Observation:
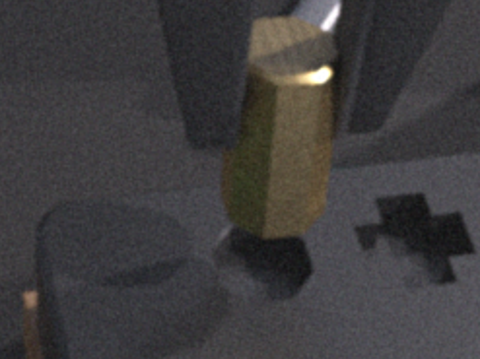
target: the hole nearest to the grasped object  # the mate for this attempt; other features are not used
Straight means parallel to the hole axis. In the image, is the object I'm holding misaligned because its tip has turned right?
Yes

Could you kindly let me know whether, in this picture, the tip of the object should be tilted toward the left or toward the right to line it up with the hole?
The tip should be tilted toward the left.

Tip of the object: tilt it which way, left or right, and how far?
4° to the left

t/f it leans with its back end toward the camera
false

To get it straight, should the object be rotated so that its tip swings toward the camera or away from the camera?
Away from the camera

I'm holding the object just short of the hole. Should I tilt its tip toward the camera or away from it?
Away from the camera.
